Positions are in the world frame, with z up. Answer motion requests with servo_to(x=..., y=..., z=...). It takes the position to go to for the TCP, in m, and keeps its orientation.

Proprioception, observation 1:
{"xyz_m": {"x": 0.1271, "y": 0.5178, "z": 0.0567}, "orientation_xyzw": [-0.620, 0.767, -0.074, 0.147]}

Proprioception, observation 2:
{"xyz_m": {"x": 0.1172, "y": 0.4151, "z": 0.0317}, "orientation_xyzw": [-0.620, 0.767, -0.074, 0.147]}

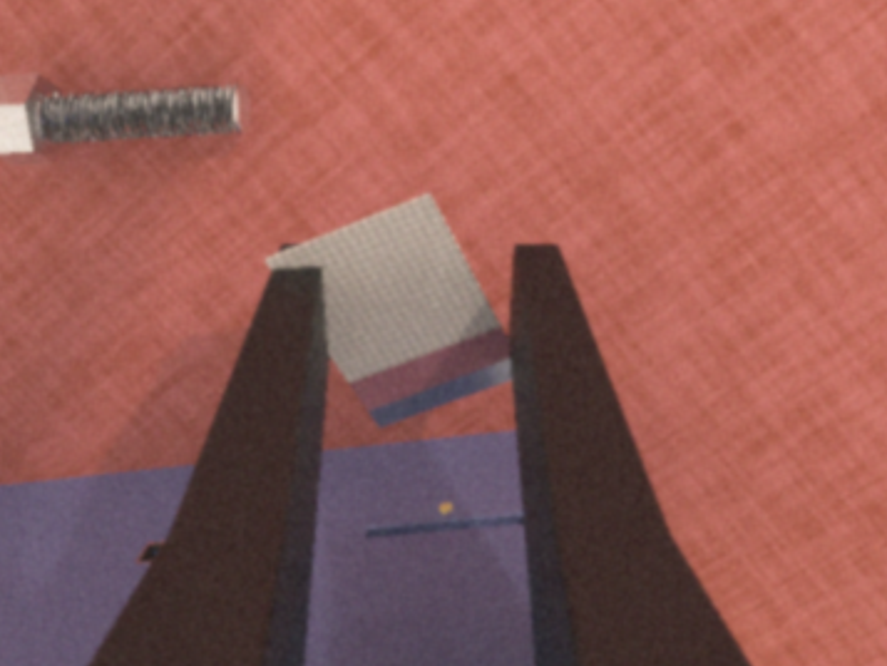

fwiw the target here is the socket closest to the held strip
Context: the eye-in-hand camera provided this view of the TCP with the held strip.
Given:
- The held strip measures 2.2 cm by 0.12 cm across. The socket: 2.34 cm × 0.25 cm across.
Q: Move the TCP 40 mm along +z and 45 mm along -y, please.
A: servo_to(x=0.1172, y=0.3701, z=0.0717)
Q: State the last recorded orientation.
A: [-0.620, 0.767, -0.074, 0.147]
